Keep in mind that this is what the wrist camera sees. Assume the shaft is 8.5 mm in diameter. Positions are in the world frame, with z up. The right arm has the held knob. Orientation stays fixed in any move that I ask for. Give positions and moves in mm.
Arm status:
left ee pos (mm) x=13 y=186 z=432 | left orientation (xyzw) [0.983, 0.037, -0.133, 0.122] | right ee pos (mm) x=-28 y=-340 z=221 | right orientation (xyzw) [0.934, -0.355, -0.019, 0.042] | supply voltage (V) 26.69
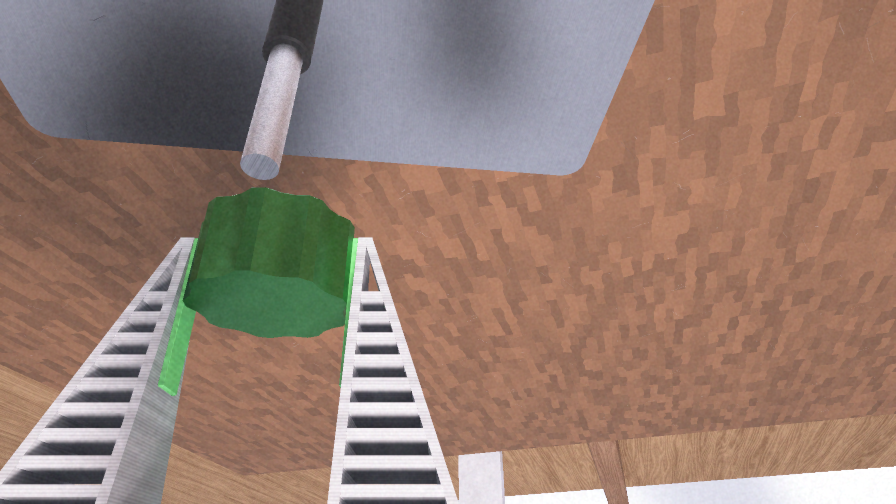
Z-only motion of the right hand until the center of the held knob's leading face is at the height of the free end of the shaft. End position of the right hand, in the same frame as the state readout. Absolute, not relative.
x=-28 y=-340 z=199

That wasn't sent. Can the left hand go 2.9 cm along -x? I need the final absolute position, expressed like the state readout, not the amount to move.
x=-16 y=186 z=432
